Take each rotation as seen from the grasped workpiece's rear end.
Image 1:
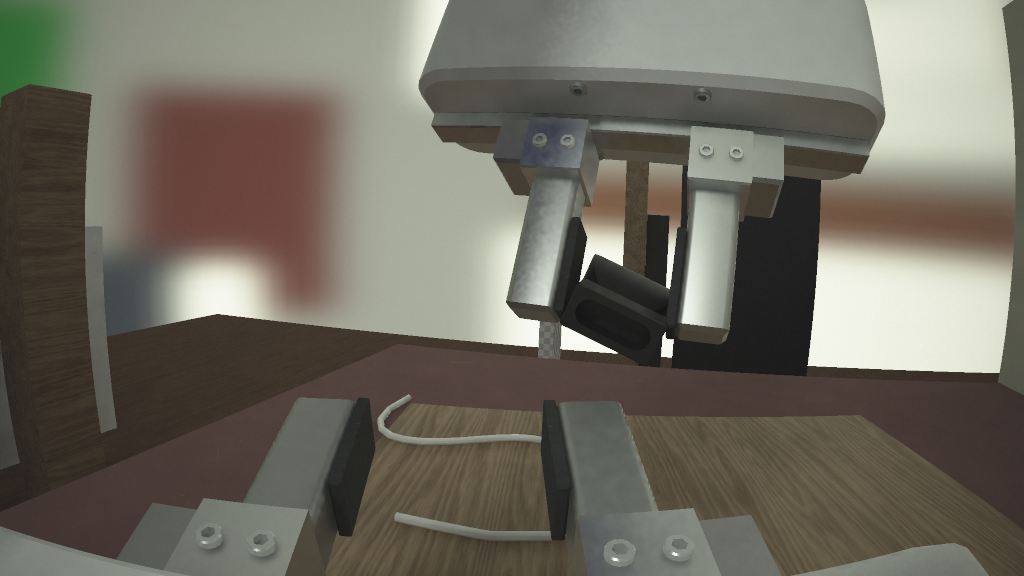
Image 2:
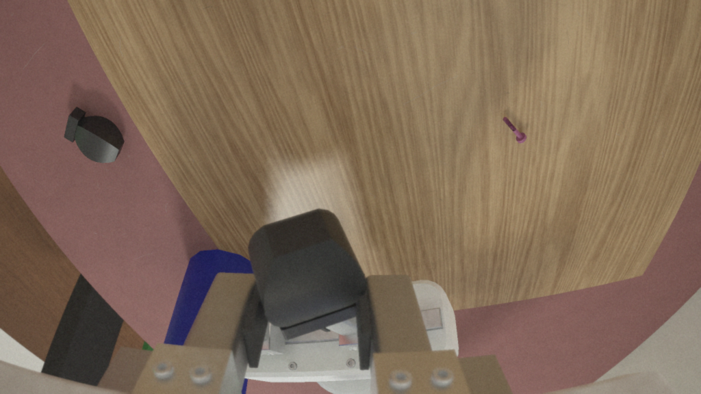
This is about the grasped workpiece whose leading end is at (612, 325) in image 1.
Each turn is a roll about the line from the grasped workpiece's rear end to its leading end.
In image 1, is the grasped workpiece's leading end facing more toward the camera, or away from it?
Toward

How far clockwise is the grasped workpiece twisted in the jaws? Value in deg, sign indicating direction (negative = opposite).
-19.9
